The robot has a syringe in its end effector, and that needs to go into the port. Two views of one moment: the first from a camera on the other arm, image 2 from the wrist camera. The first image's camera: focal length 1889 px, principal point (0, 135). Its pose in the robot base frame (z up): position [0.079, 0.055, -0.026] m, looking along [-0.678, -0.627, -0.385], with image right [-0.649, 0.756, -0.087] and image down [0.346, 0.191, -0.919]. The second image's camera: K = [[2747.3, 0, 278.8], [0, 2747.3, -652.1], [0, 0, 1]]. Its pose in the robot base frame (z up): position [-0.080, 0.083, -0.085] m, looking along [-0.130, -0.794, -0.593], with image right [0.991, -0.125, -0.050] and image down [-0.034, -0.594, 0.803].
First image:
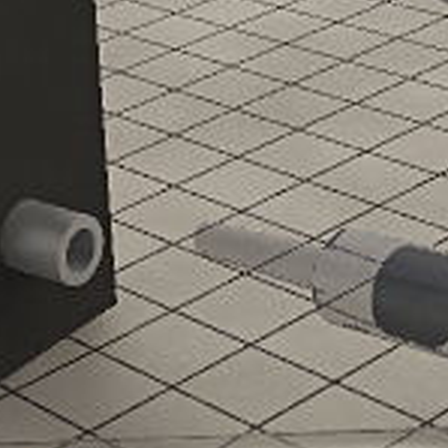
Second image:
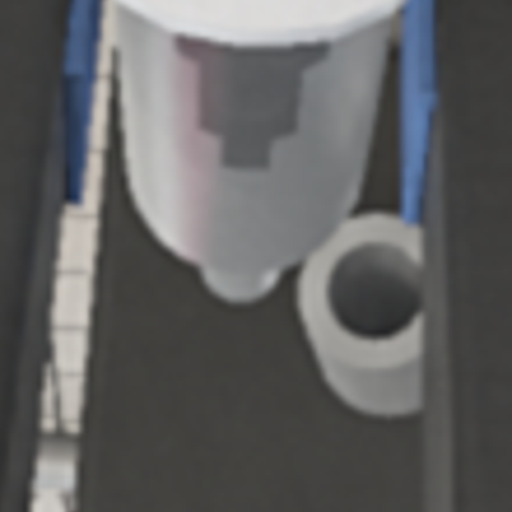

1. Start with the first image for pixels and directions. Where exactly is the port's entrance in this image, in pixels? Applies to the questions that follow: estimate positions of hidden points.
(80, 250)

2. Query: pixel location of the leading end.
(206, 237)

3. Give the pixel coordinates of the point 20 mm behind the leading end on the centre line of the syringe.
(320, 268)

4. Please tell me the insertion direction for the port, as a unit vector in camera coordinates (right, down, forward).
[-0.76, -0.19, 0.63]

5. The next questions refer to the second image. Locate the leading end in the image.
(240, 259)

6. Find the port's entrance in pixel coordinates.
(375, 290)

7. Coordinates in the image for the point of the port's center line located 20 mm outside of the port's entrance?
(342, 182)

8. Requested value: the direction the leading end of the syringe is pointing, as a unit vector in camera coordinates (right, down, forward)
[-0.02, 0.52, 0.86]

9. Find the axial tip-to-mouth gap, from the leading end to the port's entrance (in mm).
16.7

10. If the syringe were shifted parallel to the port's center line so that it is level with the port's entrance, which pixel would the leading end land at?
(275, 345)

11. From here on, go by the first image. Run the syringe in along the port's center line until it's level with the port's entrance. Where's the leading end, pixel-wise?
(107, 210)

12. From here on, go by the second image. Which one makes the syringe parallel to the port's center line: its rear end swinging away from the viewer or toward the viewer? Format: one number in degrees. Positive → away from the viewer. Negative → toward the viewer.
+8.2

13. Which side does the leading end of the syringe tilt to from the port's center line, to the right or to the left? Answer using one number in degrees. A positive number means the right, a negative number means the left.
-6.2

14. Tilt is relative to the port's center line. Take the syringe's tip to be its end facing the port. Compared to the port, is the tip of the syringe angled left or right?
Left.

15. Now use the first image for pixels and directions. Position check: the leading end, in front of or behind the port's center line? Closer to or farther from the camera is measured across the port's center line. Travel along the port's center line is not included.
Behind

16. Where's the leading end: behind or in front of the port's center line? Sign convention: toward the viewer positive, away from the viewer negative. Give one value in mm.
-3.5
